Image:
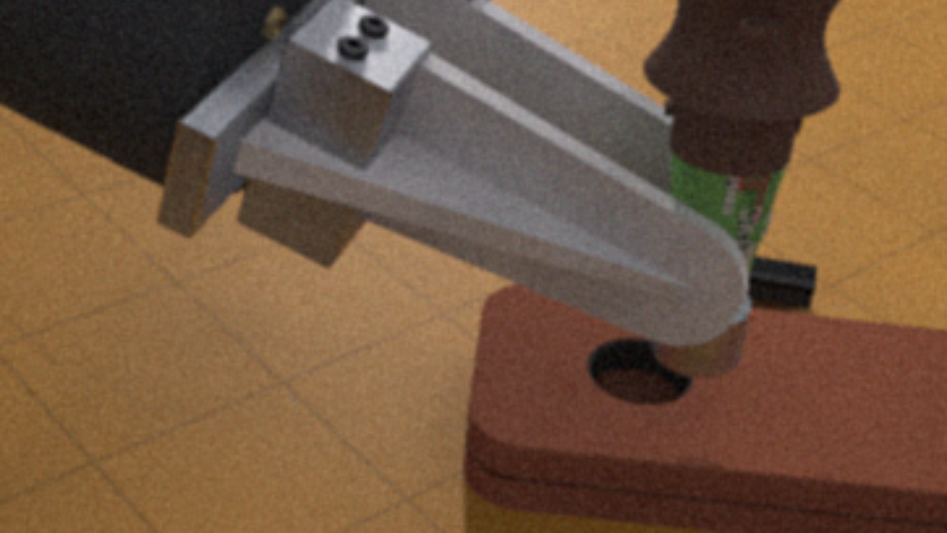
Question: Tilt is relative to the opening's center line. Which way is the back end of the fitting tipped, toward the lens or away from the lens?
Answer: Away from the lens
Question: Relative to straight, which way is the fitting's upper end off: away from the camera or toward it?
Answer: Its upper end is off away from the camera.
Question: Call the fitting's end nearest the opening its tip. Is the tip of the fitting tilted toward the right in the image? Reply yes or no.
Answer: yes
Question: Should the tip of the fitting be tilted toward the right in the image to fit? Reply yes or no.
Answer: no
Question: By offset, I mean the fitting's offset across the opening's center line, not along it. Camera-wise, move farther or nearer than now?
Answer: Farther
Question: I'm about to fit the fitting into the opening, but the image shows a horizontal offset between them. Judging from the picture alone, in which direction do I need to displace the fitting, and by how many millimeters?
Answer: Left, 9.1 mm.
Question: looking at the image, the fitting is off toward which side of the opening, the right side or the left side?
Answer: the right side
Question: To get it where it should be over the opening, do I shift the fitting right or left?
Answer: left
